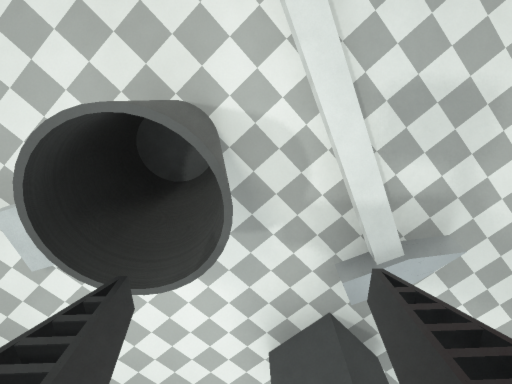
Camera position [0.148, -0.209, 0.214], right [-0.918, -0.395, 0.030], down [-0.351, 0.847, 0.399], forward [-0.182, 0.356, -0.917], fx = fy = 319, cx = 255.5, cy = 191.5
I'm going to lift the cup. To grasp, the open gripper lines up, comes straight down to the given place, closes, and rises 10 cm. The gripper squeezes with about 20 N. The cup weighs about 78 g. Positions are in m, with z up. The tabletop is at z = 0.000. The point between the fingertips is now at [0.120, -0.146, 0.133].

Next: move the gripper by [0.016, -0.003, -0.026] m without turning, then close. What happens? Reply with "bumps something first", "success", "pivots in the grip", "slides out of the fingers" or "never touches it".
never touches it

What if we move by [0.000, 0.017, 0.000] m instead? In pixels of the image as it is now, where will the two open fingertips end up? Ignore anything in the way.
[118, 329] and [344, 321]

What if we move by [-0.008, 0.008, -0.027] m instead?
[166, 266] and [352, 261]

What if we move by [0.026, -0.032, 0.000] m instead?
[67, 176] and [350, 169]

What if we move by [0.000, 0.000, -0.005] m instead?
[136, 283] and [364, 276]

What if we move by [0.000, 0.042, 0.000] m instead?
[102, 377] and [310, 369]

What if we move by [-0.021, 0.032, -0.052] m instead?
[188, 280] and [335, 276]

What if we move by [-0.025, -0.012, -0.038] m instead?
[226, 229] and [402, 224]
